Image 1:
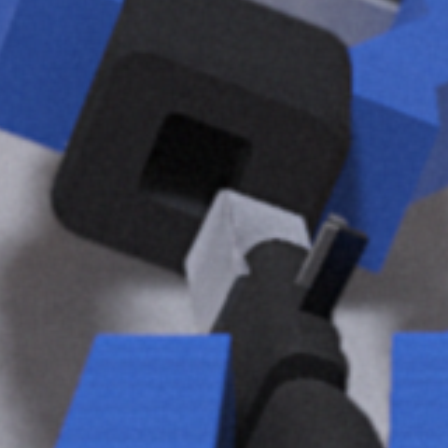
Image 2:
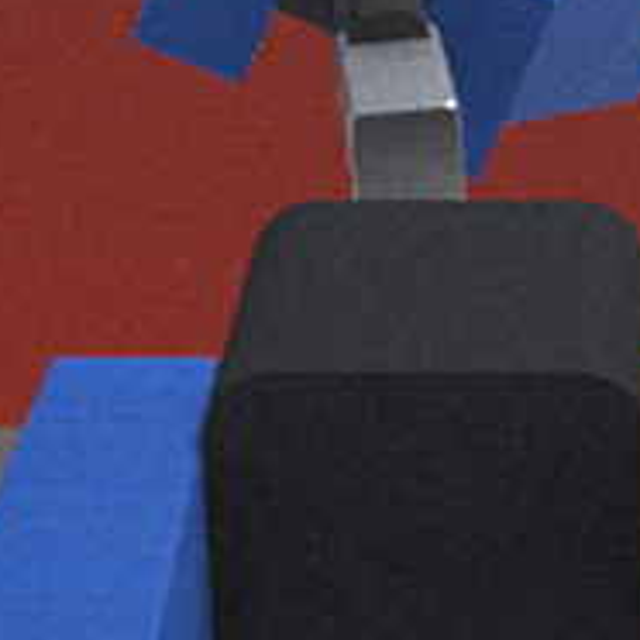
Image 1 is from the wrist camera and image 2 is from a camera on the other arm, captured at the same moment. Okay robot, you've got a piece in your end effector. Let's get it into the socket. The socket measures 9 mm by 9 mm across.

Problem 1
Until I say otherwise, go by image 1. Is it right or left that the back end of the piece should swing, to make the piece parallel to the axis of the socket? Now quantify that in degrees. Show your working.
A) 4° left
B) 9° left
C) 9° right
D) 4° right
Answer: Leading end at (244, 241)
30 mm back along its center line: (284, 421)
If it were straight, that would be at (222, 402)
The difference has a component of 64.5 px right
At about 13.96 px/mm, that's 64.5 / 13.96 = 4.6 mm
Its back end leans asin(4.6 / 30) = 9° that way, so its leading end points left
Answer: B

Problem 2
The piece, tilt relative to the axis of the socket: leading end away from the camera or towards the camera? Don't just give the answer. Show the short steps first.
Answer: Leading end at (244, 241)
30 mm back along its center line: (284, 421)
If it were straight, that would be at (222, 402)
The difference has a component of 11.4 px away from the camera
At about 12.69 px/mm, that's 11.4 / 12.69 = 0.9 mm
Its back end leans asin(0.9 / 30) = 2° that way, so its leading end points towards the camera
Answer: towards

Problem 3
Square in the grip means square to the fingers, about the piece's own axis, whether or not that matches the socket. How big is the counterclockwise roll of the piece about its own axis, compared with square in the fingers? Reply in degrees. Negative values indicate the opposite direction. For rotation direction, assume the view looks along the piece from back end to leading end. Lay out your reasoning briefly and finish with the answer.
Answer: Across its leading end, its midline runs from (201, 226) to (286, 257)
Square in the fingers, that would run from (197, 245) to (291, 237)
So it's rolled about 27° clockwise
Answer: -27

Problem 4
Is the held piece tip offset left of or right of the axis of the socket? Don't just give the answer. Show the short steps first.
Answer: Leading end at (244, 241), socket at (195, 167)
Gap along the axis ≈ 21.4 mm
Pushed straight in, it lands at (256, 154)
Its miss has a component of 57.7 px right
Scale that way ≈ 10.68 px/mm
Offset = 57.7 / 10.68 = 5.4 mm
Answer: right

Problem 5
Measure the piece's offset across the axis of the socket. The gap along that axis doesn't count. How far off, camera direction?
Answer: 2.3 mm too close to the camera.

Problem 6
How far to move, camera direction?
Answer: 2.3 mm away from the camera.
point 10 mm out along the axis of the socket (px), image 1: (187, 206)
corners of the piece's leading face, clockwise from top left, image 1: (220, 186), (306, 217), (267, 296), (182, 266)
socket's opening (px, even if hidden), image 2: (460, 338)
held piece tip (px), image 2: (407, 158)
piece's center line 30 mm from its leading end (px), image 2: (375, 14)
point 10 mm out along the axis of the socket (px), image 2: (468, 270)
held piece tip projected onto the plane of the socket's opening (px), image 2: (384, 290)

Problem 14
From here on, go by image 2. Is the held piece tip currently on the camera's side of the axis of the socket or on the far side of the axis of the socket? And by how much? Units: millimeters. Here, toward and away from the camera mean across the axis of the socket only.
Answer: camera's side, 2.6 mm
